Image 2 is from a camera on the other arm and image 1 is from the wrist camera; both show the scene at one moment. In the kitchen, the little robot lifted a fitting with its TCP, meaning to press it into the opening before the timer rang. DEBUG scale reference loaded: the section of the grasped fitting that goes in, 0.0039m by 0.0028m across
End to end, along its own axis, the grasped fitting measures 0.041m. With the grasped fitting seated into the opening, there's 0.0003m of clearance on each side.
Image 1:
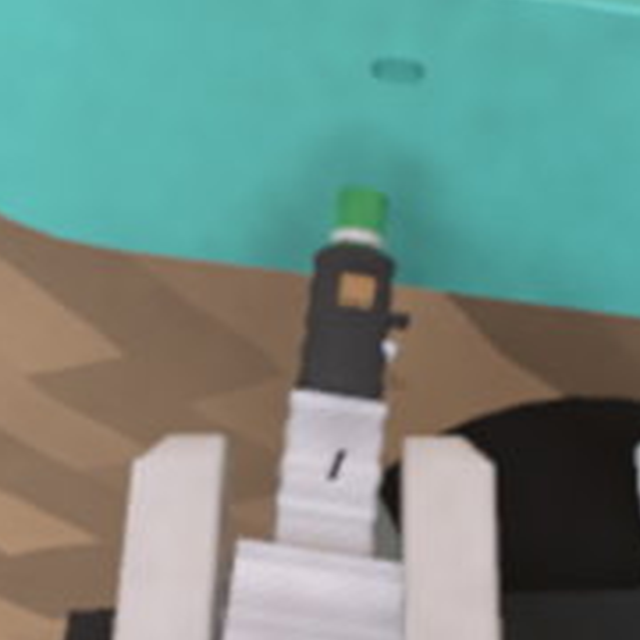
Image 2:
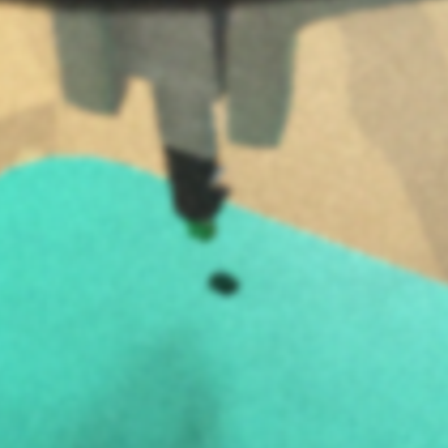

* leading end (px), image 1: (362, 196)
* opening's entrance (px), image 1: (398, 70)
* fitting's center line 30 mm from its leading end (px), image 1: (315, 597)
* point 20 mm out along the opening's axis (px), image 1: (388, 295)
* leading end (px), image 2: (201, 232)
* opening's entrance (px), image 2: (223, 283)
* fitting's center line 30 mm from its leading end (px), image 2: (176, 57)
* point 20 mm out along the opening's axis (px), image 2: (219, 191)
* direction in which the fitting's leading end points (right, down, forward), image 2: [0.02, 0.61, 0.79]
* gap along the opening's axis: 11.5 mm
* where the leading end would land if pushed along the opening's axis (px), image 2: (205, 282)
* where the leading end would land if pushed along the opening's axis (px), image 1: (369, 73)
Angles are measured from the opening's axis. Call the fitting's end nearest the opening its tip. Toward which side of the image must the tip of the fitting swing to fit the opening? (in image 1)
Left
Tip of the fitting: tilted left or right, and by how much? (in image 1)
Right by 3°
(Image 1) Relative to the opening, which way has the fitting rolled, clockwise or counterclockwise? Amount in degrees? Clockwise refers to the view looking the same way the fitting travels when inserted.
Unclear from this view: somewhere between 22 degrees clockwise and 7 degrees counterclockwise. I'd look again from closer, or from another side.
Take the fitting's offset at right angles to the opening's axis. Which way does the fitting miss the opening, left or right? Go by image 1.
left
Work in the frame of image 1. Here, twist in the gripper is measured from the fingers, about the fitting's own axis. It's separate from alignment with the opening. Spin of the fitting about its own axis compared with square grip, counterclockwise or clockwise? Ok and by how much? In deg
Hard to tell from this view: somewhere between 35 degrees clockwise and 5 degrees clockwise. I'd look again from closer, or from another side.
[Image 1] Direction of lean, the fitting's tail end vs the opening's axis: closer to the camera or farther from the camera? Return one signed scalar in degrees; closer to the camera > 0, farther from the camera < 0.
0
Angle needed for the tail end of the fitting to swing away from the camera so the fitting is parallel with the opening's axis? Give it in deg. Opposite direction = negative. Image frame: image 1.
0
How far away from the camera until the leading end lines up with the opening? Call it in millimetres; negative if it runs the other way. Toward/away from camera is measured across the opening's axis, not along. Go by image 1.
-0.5
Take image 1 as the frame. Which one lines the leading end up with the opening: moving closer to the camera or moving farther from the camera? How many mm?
closer, 0.5 mm
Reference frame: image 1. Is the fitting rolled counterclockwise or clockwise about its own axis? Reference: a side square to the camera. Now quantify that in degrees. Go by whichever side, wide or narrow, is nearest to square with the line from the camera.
Hard to tell from this view: probably between 22 degrees clockwise and 8 degrees counterclockwise. I'd look again from closer, or from another side.
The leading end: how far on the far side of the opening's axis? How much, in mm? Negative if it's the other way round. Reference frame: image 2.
0.3
